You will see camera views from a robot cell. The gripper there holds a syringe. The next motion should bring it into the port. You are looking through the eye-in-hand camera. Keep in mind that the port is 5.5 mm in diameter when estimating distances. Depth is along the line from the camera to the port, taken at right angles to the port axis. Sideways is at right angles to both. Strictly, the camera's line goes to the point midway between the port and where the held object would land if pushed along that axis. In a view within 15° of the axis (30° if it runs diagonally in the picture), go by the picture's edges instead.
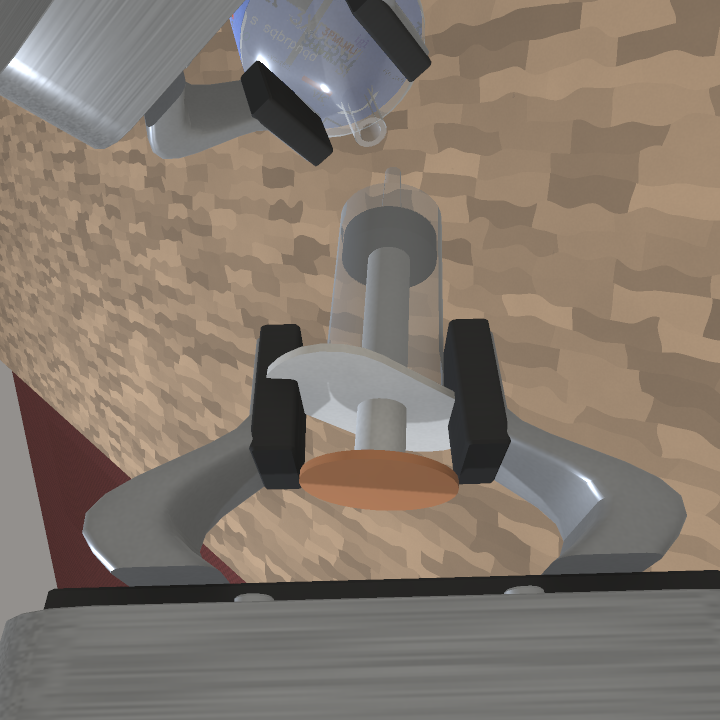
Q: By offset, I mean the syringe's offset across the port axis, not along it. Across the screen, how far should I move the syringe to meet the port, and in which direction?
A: 1.1 mm to the left

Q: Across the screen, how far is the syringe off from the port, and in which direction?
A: 1.1 mm to the right

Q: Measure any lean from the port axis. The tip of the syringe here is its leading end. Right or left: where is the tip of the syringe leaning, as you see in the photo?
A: right
